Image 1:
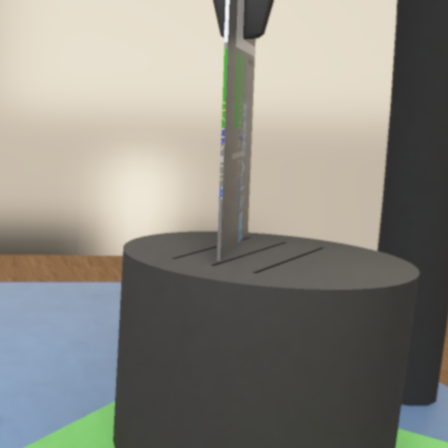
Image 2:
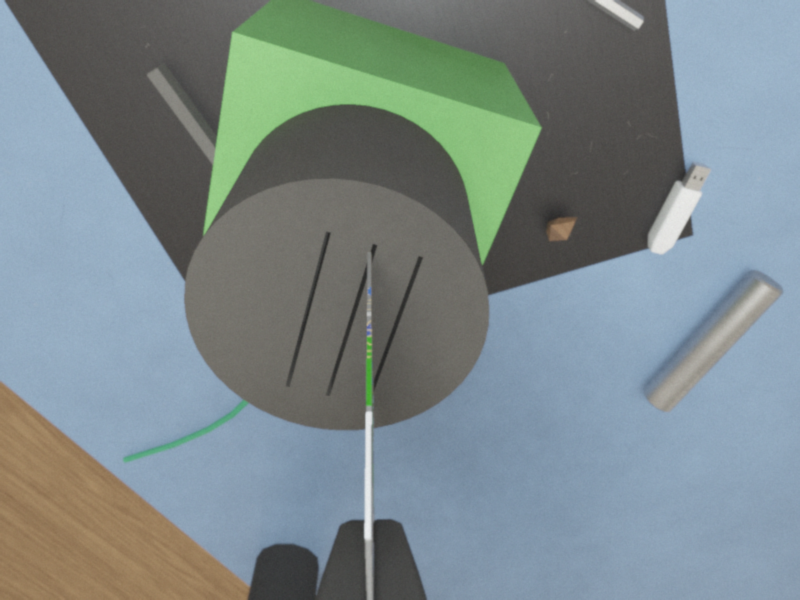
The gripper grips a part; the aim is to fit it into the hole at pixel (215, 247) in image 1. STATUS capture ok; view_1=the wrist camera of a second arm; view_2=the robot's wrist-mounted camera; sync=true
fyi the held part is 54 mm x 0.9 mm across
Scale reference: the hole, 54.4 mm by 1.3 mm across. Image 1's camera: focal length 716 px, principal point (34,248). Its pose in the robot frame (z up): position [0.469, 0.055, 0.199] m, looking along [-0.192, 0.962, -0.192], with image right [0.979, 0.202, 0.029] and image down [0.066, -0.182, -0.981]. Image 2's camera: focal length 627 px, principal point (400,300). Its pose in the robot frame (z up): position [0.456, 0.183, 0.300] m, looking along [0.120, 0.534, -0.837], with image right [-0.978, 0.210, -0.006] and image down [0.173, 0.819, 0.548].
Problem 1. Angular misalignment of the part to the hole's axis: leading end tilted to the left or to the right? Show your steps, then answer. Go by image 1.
Leading end at (234,246)
50 mm back along its center line: (240,83)
If it were straight, that would be at (247,83)
The difference has a component of 7.6 px to the left
At about 3.44 px/mm, that's 7.6 / 3.44 = 2.2 mm
Its back end leans asin(2.2 / 50) = 3° that way, so its leading end points to the right
So: right
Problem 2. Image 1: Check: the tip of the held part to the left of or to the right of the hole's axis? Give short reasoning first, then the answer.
Leading end at (234,246), hole at (215,247)
Gap along the axis ≈ 1.1 mm
Pushed straight in, it lands at (233,249)
Its miss has a component of 18.3 px to the right
Scale that way ≈ 3.26 px/mm
Offset = 18.3 / 3.26 = 5.6 mm
So: right
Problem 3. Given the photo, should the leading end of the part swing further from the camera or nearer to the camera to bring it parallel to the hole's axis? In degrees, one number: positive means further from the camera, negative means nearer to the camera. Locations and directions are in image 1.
0
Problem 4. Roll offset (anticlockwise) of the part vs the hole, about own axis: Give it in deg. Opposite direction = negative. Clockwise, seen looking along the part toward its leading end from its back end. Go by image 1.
16
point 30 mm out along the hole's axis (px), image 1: (223,152)
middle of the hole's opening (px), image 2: (391,336)
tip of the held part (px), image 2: (370,335)
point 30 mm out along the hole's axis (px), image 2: (389,409)
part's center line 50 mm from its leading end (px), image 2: (370,473)
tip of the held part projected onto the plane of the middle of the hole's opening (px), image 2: (371,333)
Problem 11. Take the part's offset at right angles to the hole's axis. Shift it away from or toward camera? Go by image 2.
Away
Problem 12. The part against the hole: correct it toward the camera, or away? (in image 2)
away
